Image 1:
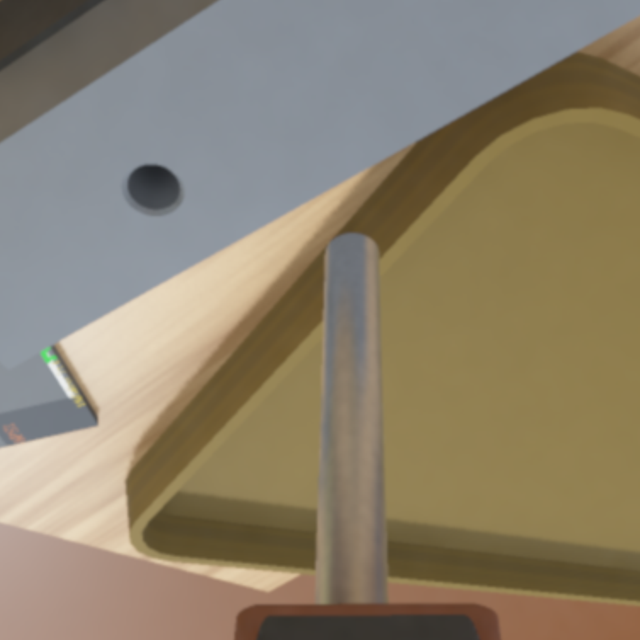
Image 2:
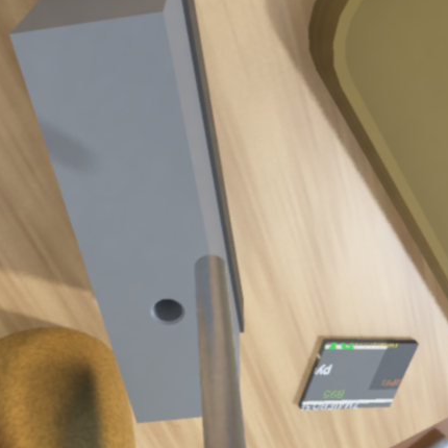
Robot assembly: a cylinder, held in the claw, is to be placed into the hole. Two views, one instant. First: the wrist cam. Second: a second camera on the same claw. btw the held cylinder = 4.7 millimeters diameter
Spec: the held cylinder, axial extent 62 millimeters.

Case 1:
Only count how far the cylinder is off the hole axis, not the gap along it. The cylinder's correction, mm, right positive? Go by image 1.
-18.5 mm

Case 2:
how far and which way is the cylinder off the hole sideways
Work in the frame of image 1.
18.5 mm right

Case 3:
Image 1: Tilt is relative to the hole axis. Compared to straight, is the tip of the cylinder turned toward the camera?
Yes

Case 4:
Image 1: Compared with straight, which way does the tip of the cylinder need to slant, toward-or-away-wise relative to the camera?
Away from the camera

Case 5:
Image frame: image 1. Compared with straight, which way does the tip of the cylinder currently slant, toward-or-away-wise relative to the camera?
Toward the camera
